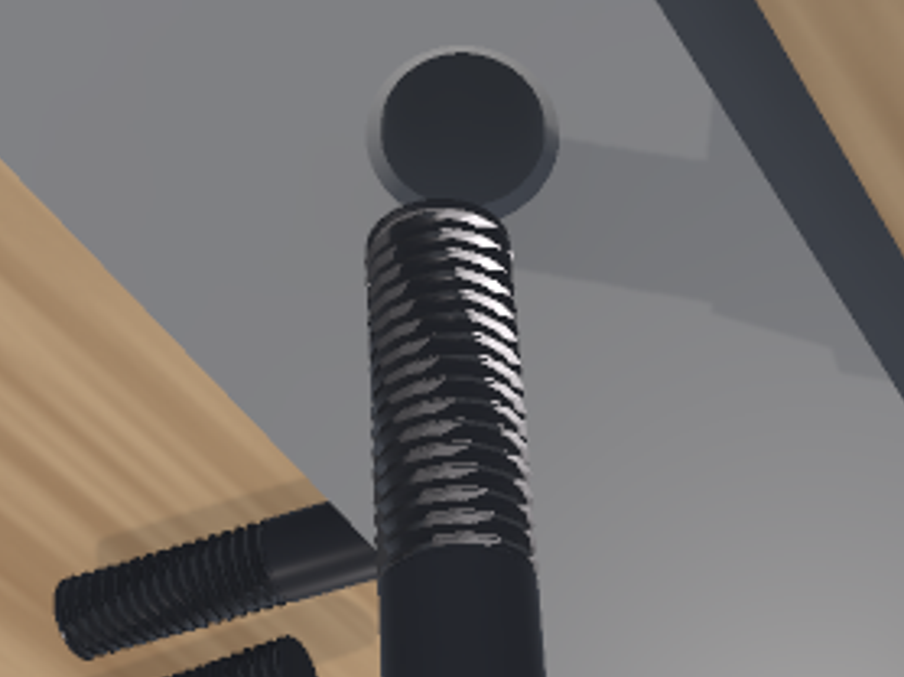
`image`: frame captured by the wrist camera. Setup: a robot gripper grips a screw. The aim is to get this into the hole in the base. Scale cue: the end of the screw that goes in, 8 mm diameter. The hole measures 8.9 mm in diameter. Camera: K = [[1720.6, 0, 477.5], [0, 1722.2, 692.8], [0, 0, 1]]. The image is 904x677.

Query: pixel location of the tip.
(437,244)
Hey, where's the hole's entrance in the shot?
(462,139)
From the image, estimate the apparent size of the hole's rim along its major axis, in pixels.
166
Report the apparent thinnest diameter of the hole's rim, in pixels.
154
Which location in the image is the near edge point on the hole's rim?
(464,59)
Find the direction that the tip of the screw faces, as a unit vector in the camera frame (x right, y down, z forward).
[-0.06, -0.91, 0.42]
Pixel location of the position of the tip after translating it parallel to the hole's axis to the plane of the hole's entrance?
(438,209)
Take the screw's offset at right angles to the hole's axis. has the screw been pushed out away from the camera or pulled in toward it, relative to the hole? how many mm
pushed out away from the camera, 4.2 mm
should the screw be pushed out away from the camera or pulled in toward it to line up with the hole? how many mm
pulled in toward the camera, 4.2 mm
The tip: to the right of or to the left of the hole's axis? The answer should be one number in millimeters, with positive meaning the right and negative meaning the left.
-1.2
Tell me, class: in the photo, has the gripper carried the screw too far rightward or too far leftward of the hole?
It has carried it too far leftward.
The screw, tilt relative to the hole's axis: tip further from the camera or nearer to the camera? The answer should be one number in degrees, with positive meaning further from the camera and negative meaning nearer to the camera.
-19.2
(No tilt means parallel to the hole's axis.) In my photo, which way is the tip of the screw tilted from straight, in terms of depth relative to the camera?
Toward the camera
